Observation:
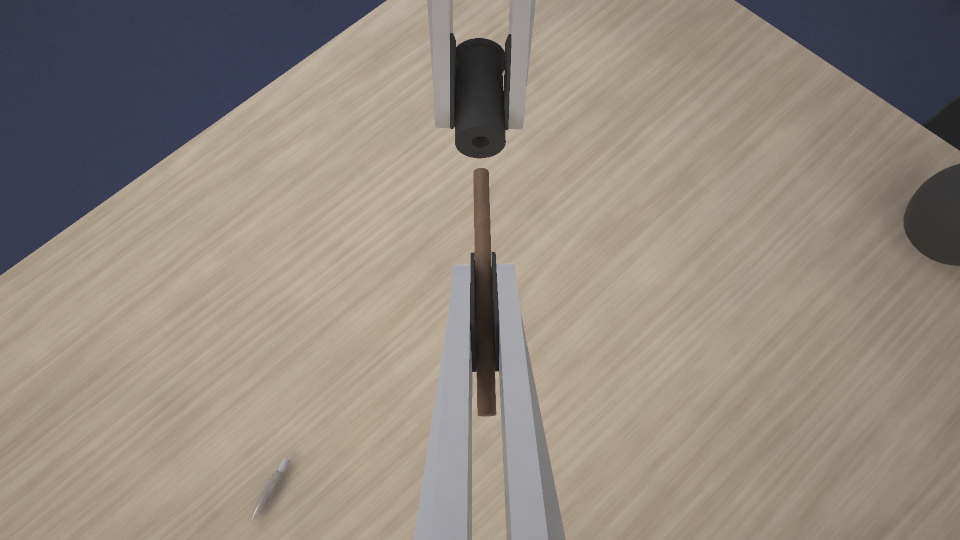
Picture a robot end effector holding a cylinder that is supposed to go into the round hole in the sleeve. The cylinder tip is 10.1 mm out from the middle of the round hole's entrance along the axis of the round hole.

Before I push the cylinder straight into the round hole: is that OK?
Yes. It's lined up and straight, so guide it straight in.
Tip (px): [481, 172]
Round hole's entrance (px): [480, 143]
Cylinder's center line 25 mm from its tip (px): [482, 252]
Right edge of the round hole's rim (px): [489, 142]
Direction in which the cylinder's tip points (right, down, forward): [-0.02, -0.92, 0.40]
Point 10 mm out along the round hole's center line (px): [481, 171]
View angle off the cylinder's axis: 56°
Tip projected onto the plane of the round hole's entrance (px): [480, 143]
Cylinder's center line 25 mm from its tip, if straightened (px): [482, 252]
